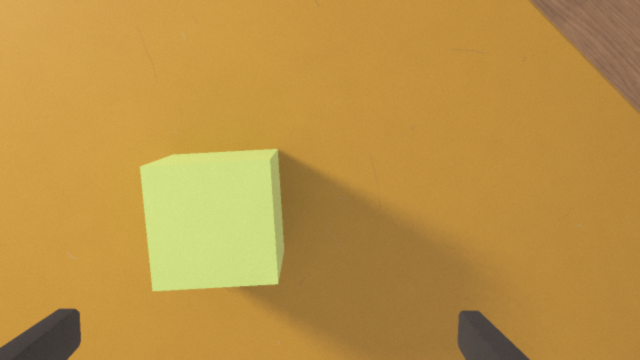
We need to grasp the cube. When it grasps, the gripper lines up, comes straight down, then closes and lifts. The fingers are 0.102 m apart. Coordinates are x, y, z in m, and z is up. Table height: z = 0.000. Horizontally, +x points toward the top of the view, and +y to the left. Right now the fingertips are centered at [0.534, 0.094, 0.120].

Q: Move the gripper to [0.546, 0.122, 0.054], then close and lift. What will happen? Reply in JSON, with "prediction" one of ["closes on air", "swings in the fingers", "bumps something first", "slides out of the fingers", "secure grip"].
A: {"prediction": "closes on air"}

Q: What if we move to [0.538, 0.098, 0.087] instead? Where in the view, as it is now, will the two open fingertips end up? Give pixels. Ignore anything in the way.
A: [110, 273] and [419, 274]

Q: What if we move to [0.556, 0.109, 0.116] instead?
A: [24, 243] and [400, 246]

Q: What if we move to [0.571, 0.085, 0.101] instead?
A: [130, 180] and [474, 184]
